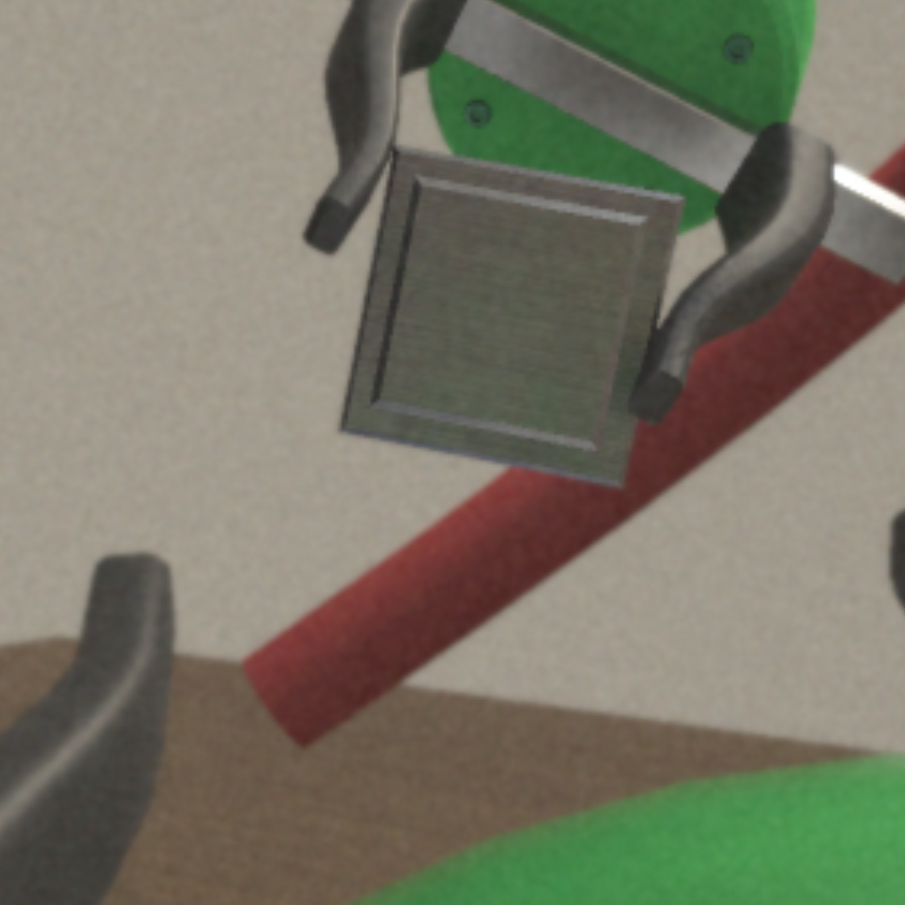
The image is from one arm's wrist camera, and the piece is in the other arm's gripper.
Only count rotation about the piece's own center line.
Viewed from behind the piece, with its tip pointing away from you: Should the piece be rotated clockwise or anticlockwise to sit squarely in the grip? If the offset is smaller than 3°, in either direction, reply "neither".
anticlockwise
